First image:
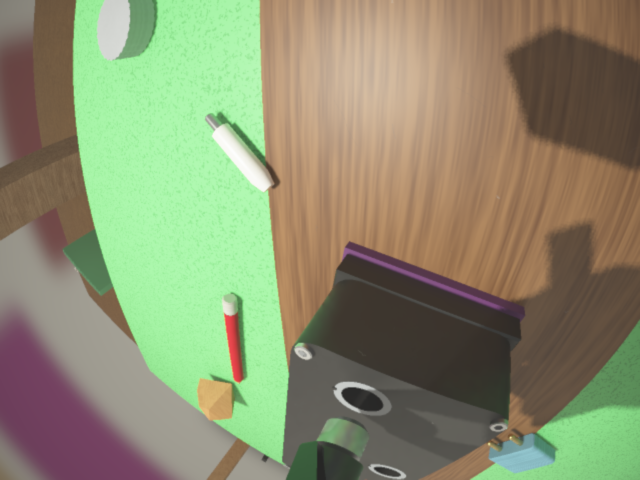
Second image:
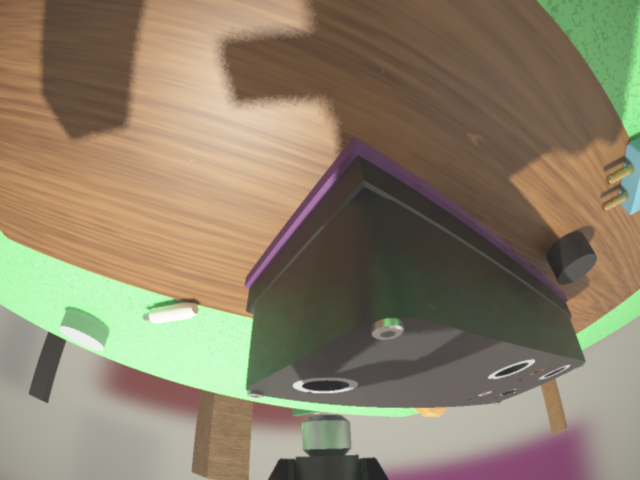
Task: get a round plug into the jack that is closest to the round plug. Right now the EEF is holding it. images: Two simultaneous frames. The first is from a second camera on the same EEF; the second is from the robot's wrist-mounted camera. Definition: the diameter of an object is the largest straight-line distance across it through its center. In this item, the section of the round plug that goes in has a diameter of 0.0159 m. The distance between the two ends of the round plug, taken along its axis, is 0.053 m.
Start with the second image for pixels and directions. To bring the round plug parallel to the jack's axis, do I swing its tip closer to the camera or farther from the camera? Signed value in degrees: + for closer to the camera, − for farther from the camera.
0.0
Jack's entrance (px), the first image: (361, 399)
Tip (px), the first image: (350, 424)
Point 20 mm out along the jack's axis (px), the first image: (340, 445)
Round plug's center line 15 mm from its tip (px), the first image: (333, 460)
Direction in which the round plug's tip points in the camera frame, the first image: [0.43, -0.48, 0.76]
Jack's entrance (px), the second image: (325, 386)
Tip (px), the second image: (326, 416)
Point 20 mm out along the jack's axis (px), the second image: (326, 441)
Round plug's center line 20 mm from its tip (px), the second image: (327, 473)
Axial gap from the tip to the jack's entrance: 11.2 mm
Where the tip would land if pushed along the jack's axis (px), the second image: (325, 386)
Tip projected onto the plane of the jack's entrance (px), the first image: (361, 399)
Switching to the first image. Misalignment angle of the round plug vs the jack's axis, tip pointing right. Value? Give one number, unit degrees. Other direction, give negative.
-0.3
